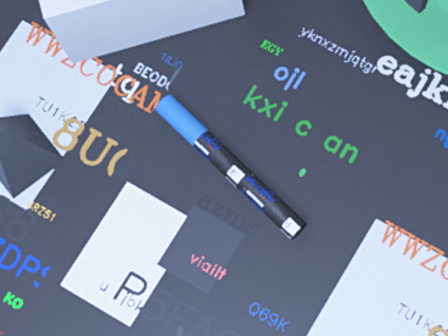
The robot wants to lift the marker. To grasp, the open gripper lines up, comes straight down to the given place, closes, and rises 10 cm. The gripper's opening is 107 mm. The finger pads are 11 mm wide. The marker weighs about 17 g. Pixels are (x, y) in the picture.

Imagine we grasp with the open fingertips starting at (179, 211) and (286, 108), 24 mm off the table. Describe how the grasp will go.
The fingers miss it, and close on air.
